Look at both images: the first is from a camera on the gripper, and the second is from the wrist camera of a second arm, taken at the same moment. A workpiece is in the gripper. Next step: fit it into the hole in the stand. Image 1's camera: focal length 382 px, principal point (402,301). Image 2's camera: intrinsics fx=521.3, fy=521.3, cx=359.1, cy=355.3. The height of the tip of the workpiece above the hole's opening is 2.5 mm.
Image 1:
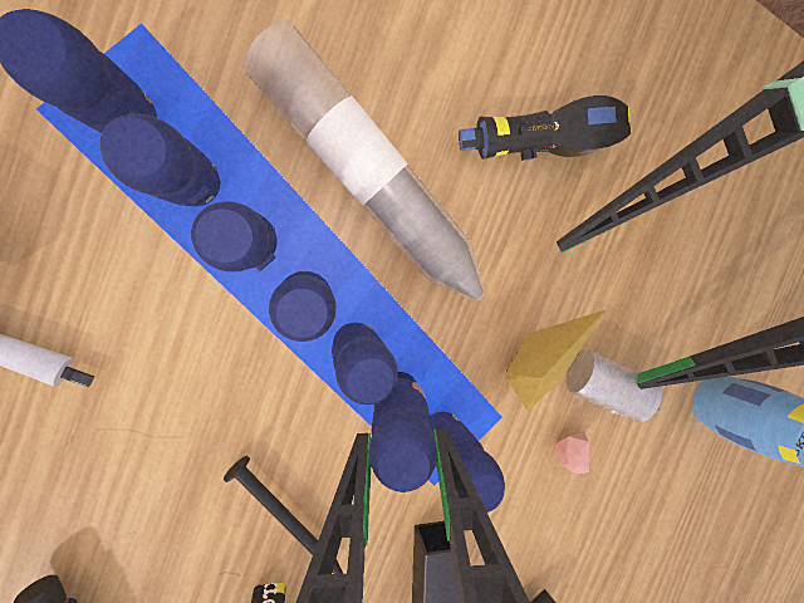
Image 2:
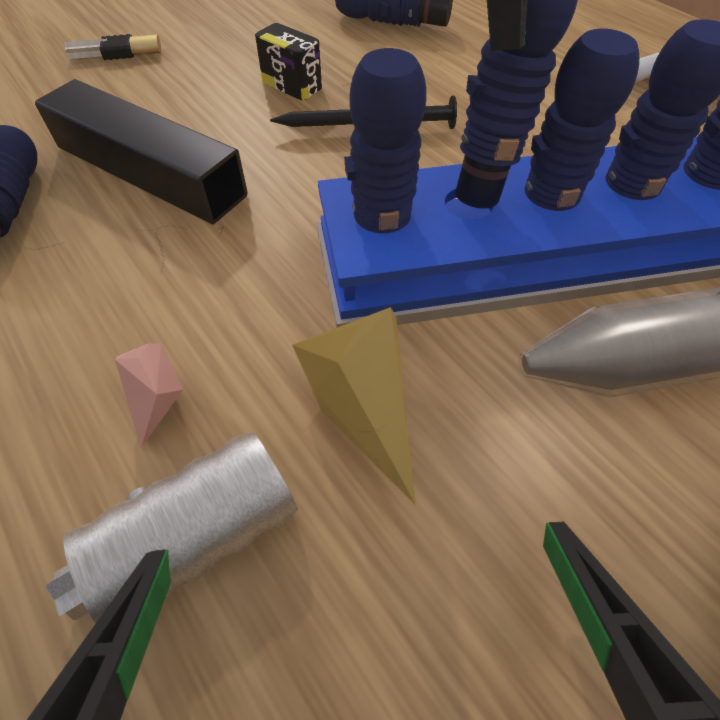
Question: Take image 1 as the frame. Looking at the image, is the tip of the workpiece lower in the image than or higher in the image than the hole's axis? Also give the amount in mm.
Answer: Higher, 2 mm
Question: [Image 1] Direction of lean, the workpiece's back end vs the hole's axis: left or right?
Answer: Left
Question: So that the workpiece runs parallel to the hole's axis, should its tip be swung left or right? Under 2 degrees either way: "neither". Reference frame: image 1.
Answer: Left
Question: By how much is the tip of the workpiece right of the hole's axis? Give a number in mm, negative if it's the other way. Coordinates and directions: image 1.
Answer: 0
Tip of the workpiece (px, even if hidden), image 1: (399,387)
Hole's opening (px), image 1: (399,389)
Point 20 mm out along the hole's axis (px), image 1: (411,408)
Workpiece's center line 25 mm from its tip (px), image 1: (401,413)
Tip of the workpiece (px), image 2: (476,197)
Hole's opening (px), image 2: (469,202)
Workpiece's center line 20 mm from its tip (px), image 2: (496,130)
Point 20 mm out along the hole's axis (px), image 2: (481,143)
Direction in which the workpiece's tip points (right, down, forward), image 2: [-0.11, 0.69, 0.72]
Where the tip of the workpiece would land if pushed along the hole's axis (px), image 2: (475,204)
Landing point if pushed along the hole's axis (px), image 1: (398,384)
